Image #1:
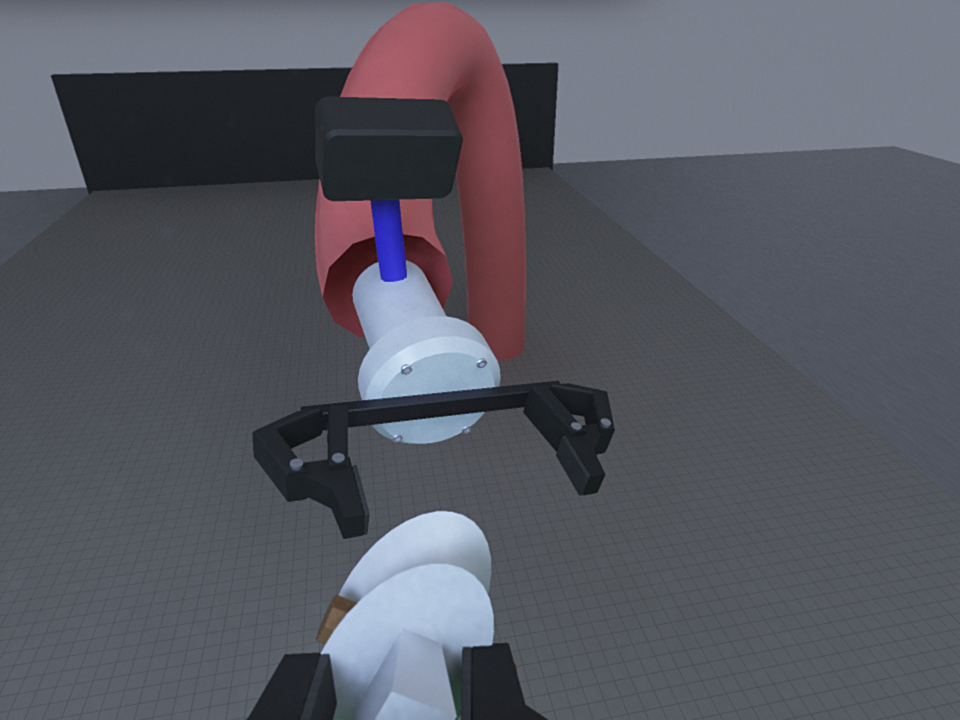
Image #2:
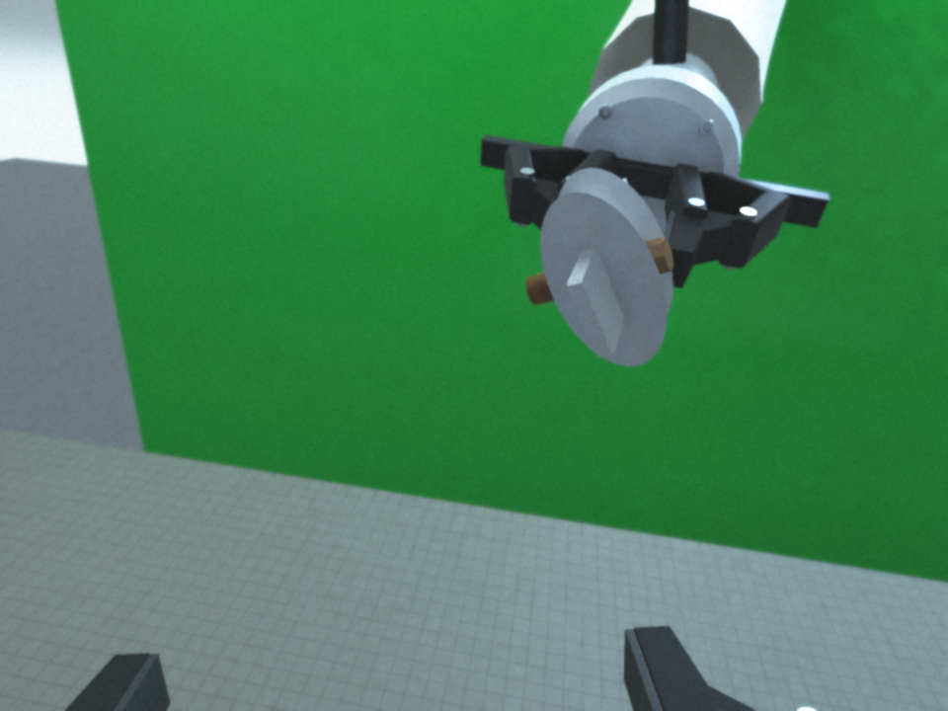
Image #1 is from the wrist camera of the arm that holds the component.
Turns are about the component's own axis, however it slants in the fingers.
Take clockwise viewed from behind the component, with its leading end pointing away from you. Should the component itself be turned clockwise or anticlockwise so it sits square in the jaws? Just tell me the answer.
anticlockwise
